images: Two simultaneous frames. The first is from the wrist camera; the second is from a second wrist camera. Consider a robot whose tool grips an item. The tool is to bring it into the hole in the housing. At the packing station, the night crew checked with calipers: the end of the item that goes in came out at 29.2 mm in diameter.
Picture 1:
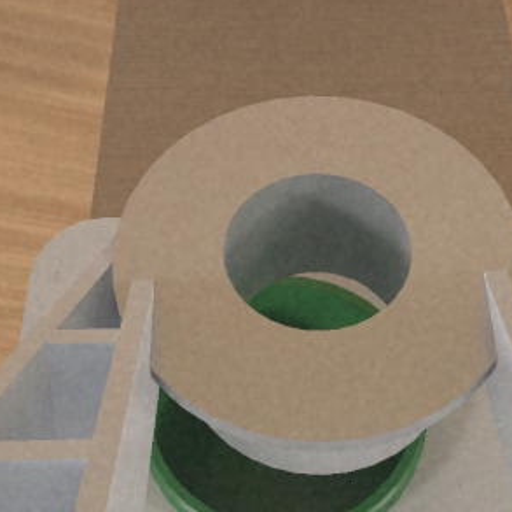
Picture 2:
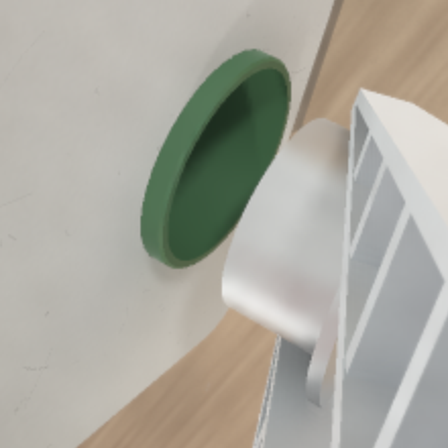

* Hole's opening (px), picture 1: (281, 396)
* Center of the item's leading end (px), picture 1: (316, 343)
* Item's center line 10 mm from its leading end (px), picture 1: (316, 292)
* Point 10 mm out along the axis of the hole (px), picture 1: (280, 350)
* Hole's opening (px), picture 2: (232, 165)
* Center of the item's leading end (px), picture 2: (281, 212)
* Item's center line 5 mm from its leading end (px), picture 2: (311, 228)
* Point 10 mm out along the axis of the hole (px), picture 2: (293, 196)
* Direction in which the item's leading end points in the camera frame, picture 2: [-0.86, -0.41, 0.32]
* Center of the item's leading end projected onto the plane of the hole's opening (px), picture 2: (230, 186)
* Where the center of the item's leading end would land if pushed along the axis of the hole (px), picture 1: (316, 382)

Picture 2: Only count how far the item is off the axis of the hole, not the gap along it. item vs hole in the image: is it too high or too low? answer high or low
low

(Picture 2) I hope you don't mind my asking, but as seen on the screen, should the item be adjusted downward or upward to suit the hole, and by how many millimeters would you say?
Upward, 3 mm

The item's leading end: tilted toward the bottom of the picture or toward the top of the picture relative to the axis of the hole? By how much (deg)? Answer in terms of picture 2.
0.0°

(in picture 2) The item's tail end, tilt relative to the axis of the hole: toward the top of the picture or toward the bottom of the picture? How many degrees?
0.0°

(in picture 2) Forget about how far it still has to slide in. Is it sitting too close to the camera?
No

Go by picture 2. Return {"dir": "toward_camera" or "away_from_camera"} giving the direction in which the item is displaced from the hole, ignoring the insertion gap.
{"dir": "away_from_camera"}

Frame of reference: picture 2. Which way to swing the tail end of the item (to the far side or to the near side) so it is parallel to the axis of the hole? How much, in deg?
0.0°

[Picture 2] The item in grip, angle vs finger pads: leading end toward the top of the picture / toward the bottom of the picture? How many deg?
0.0°
